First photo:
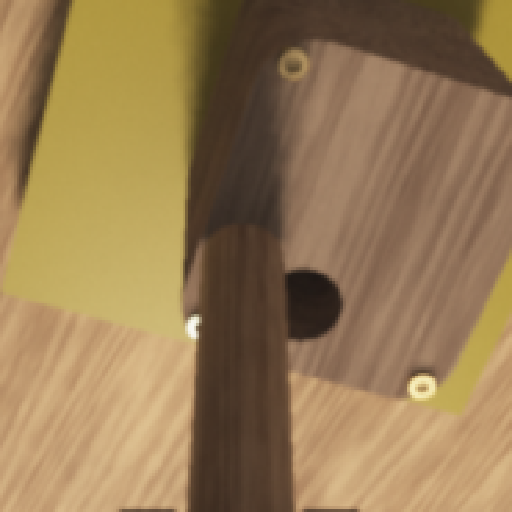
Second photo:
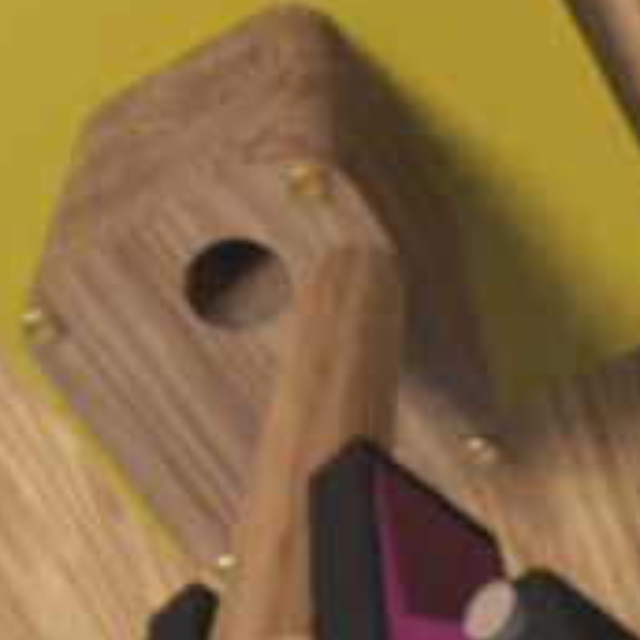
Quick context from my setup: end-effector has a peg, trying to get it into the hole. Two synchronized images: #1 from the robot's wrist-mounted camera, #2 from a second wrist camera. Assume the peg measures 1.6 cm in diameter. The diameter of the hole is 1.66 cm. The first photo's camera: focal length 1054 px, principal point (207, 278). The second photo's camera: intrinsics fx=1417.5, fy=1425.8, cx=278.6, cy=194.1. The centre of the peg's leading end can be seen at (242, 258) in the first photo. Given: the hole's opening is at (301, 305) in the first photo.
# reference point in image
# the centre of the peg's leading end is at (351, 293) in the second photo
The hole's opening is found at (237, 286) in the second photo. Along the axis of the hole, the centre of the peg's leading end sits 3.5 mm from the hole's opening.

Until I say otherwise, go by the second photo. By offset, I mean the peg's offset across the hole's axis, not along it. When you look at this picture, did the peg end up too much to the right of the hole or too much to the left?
right
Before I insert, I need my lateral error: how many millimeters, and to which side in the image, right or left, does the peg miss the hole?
17.3 mm, right
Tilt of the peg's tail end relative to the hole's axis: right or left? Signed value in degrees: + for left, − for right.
6
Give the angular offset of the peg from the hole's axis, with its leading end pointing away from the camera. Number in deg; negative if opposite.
8
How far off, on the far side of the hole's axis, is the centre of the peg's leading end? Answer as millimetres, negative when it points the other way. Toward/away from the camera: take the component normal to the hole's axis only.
-0.4
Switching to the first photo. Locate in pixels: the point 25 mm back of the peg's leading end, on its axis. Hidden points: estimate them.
(242, 342)
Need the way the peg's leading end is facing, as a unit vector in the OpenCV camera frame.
[0.03, -0.60, 0.80]
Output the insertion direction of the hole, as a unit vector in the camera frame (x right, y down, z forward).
[0.00, -0.45, 0.89]
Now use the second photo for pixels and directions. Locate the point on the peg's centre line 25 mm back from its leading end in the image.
(340, 366)
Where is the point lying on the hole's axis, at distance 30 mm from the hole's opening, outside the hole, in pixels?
(231, 401)
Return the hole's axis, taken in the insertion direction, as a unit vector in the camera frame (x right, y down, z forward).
[0.00, -0.45, 0.89]
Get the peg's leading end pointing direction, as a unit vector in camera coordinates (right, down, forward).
[0.11, -0.32, 0.94]
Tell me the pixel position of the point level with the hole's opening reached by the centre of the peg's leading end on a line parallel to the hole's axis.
(350, 281)
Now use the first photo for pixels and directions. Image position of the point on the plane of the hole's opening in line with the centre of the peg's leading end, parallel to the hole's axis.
(242, 250)
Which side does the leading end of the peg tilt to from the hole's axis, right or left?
right
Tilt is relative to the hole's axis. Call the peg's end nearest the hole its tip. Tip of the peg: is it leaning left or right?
Right.
